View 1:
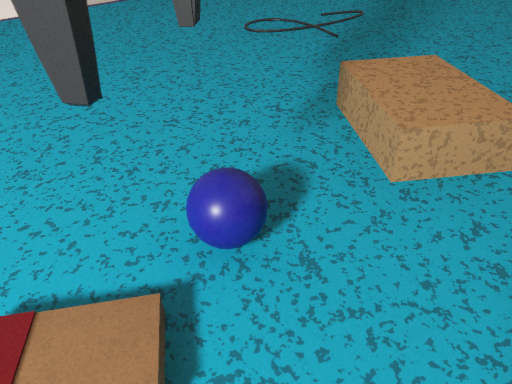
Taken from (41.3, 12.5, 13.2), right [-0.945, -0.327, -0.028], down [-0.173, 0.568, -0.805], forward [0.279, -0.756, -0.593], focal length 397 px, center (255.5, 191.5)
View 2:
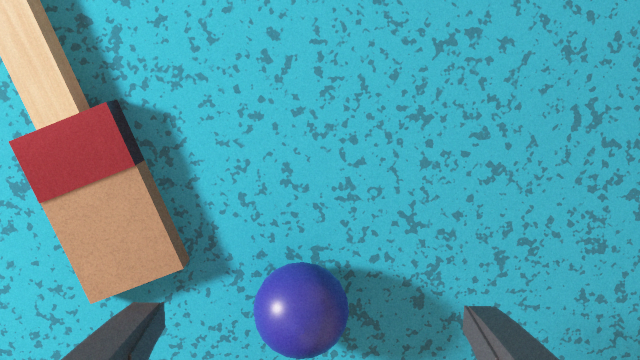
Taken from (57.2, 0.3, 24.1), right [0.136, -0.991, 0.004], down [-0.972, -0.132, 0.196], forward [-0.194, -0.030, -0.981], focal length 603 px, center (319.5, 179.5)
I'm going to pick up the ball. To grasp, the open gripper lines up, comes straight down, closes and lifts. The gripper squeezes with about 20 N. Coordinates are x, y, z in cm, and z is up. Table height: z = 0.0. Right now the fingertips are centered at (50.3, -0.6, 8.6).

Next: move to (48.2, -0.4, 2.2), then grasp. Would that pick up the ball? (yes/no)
yes

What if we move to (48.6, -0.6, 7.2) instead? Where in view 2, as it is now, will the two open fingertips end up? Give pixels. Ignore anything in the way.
(171, 347) and (442, 350)
